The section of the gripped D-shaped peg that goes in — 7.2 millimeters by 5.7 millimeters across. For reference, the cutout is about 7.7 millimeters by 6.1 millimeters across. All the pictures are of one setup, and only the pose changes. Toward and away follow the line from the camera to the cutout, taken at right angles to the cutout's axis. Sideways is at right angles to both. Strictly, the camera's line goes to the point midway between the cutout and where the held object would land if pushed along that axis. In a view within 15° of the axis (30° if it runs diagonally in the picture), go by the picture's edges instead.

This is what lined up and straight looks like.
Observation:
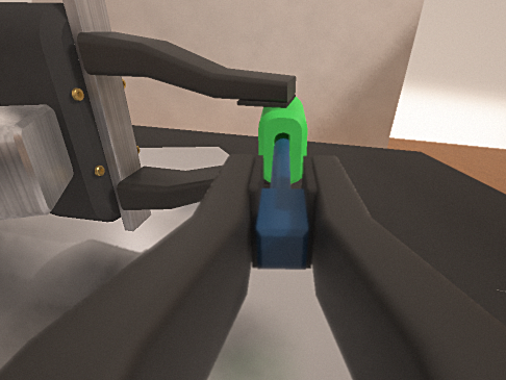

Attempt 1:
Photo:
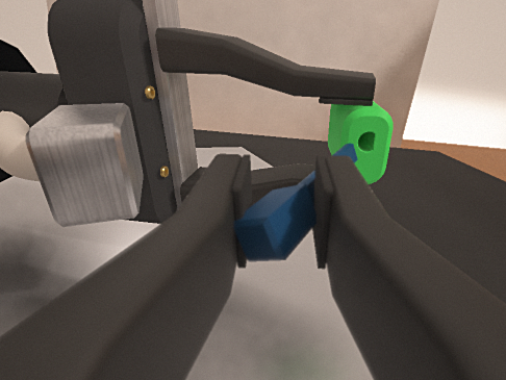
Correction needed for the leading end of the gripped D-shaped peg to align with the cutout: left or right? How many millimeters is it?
Right, 7.7 mm
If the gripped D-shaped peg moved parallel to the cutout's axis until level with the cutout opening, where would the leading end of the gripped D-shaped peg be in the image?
[347, 147]
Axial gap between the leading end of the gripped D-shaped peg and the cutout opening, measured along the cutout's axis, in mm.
6.3 mm

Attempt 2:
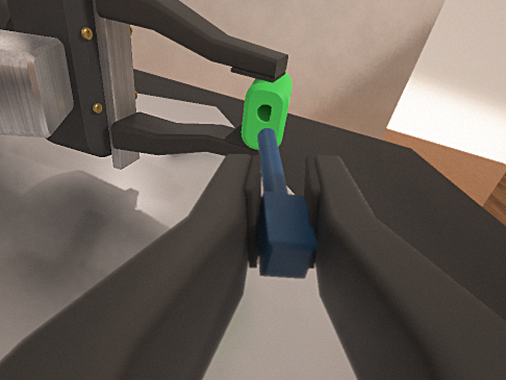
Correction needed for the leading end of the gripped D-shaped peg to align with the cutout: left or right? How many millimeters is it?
Left, 3.7 mm
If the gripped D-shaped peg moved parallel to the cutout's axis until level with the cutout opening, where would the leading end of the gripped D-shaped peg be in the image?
[274, 113]
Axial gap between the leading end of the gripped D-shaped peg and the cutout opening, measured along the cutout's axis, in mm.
28.1 mm

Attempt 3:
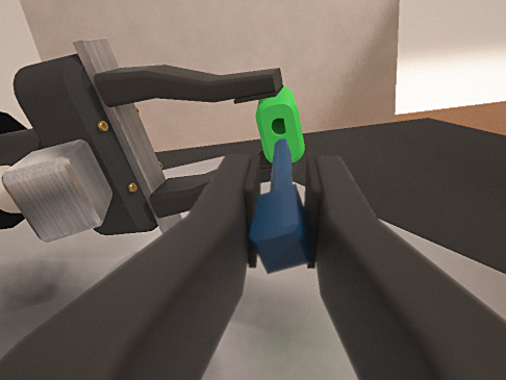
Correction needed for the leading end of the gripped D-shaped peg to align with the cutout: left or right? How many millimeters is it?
Left, 0.9 mm
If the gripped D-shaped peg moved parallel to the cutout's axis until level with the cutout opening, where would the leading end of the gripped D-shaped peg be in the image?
[281, 128]
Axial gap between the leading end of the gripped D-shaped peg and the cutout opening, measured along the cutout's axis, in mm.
Unclear from nearly end-on: about 15 to 31 mm. A side view would settle it.

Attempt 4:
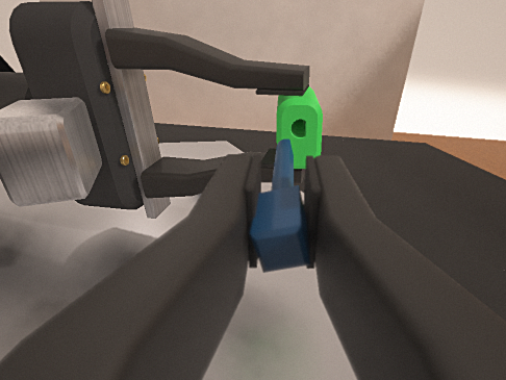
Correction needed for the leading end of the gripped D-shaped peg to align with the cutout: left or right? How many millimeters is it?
Right, 6.0 mm
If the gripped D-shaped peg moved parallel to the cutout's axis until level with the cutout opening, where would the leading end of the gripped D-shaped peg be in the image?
[286, 134]
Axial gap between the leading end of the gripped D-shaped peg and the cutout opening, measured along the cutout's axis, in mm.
16.4 mm

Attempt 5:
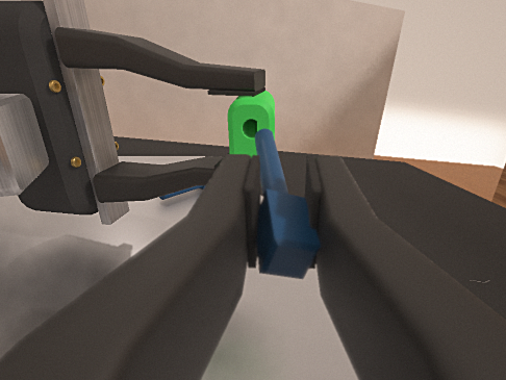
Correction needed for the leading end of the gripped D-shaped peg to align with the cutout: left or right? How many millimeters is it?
Left, 5.8 mm
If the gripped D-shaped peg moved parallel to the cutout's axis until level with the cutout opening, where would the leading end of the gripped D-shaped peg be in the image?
[265, 128]
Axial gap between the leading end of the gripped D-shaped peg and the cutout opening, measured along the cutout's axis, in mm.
Unclear from nearly end-on: about 5 to 20 mm. A side view would settle it.

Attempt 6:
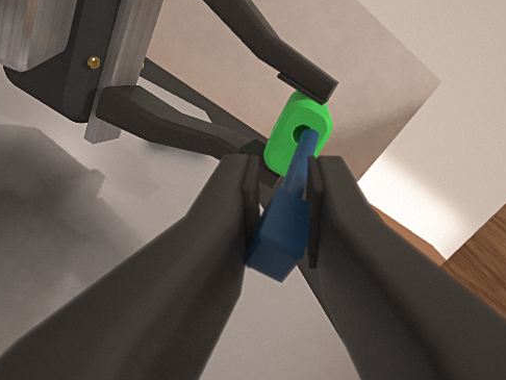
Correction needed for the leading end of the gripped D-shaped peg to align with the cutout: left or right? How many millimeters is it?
Left, 2.9 mm
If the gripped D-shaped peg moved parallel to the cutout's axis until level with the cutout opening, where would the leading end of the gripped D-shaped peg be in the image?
[310, 135]
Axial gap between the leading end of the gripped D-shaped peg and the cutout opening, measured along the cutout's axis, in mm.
Unclear from nearly end-on: about 0 to 7 mm. A side view would settle it.

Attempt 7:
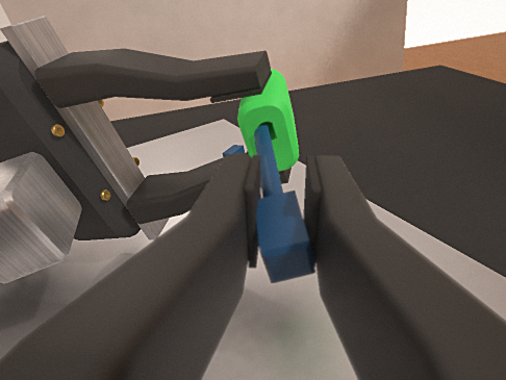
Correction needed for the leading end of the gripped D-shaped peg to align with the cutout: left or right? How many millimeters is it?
Right, 1.4 mm
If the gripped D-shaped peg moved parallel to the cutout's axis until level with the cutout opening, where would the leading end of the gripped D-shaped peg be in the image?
[264, 133]
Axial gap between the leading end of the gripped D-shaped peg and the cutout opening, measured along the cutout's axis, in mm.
0.9 mm
